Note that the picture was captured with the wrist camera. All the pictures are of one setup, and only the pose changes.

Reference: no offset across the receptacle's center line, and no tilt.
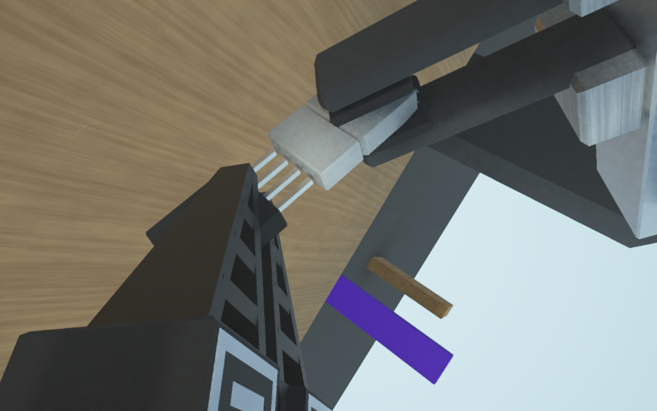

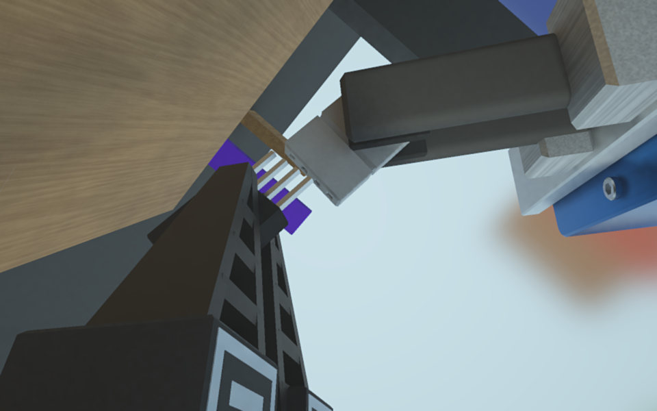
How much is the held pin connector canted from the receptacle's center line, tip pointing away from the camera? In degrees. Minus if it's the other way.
2
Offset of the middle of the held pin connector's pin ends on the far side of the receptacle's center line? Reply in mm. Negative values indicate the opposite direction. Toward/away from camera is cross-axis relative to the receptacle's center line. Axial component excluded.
-5.2

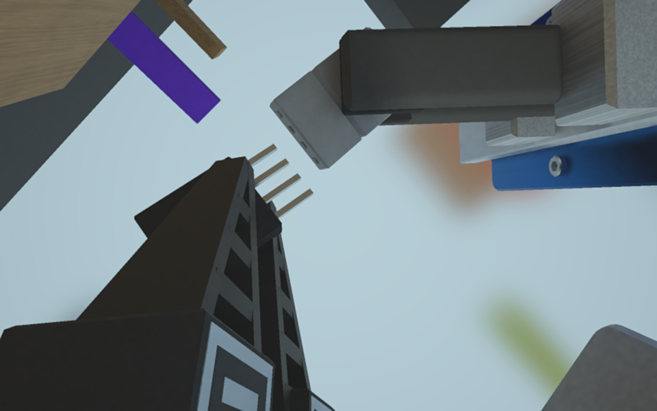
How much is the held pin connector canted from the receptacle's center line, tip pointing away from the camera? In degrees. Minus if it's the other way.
1
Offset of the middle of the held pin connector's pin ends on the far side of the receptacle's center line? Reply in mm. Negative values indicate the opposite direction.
-1.9

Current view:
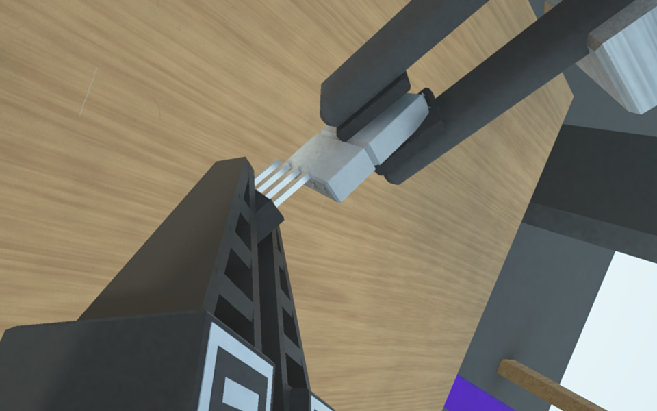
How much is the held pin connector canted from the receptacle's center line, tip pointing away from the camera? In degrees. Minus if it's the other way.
1
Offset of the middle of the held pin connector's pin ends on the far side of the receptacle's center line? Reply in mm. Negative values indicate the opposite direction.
0.8

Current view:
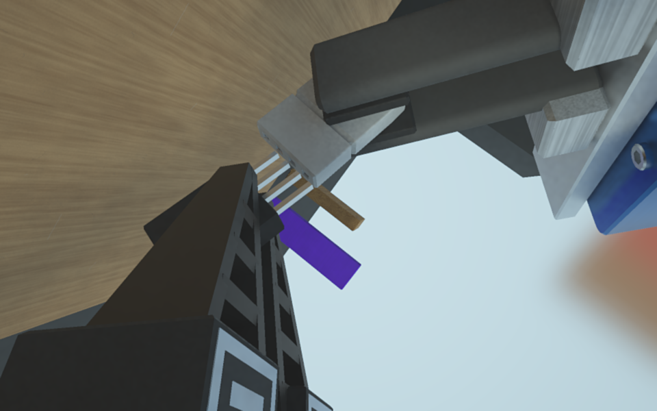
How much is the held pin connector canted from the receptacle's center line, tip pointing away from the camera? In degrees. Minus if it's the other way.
-1
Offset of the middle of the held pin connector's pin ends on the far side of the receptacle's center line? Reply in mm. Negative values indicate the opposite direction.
-1.0

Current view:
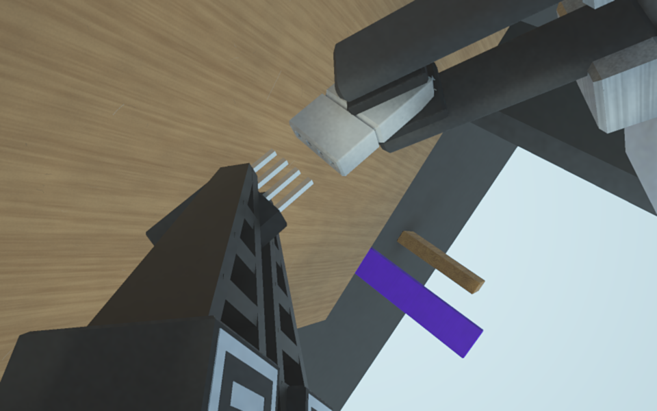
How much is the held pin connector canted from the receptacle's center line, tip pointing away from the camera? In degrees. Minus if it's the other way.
6
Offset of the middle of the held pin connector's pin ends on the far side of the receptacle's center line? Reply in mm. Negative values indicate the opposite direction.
-3.4

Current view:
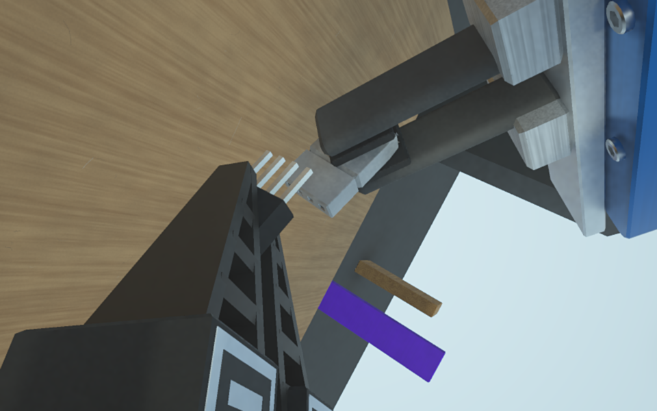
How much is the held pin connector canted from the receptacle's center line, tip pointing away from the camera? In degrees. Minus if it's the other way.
3
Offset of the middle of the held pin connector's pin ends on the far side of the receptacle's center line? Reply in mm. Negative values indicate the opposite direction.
-17.9

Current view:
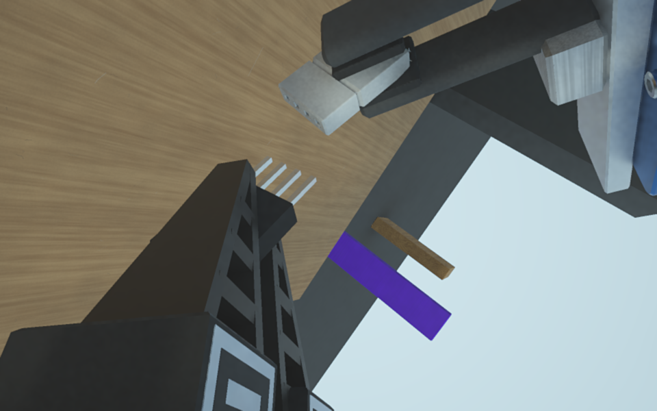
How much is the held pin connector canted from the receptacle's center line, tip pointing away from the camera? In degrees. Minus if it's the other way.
20
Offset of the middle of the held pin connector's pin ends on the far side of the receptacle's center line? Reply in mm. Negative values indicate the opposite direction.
-9.2
